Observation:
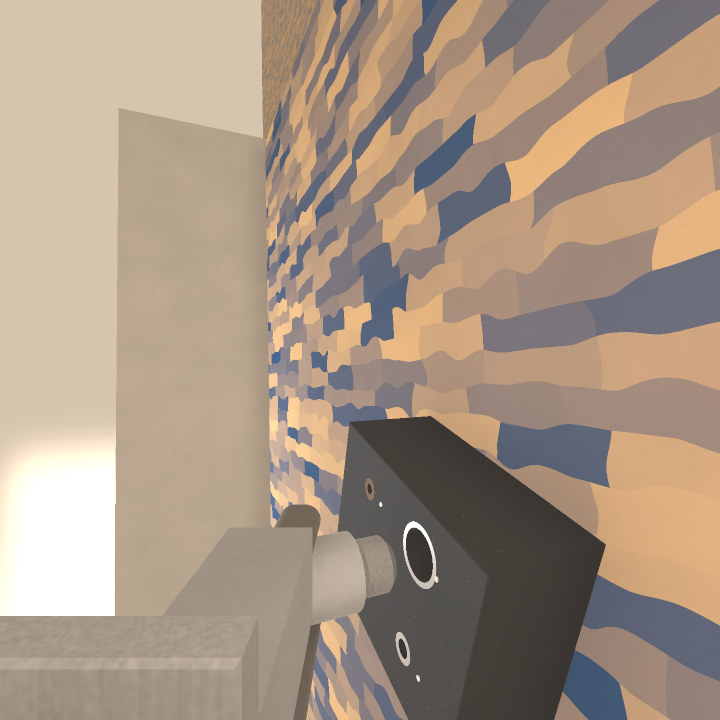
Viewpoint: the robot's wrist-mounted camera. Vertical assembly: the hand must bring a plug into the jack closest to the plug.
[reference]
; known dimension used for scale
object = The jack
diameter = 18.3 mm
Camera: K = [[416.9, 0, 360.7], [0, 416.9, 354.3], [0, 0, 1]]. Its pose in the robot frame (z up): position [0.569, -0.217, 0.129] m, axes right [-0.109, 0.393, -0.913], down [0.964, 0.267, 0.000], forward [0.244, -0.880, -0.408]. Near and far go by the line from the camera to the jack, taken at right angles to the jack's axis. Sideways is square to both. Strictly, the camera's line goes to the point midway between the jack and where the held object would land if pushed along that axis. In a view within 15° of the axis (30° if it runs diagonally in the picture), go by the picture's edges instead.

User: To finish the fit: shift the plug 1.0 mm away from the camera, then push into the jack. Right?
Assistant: Yes. It's already straight, so go ahead.

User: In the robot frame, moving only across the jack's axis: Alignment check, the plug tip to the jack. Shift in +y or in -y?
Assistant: -y

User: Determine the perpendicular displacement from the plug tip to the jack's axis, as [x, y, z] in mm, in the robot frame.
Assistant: [0.6, -0.8, 0.0]

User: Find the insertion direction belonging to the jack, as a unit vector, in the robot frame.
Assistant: [0.00, 0.00, -1.00]
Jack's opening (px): [418, 554]
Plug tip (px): [388, 561]
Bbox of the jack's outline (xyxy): [405, 527, 432, 582]
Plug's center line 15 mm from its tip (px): [347, 570]
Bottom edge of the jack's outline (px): [425, 582]
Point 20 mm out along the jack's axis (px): [368, 565]
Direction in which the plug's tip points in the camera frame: [0.91, 0.00, 0.41]
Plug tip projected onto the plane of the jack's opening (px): [420, 554]
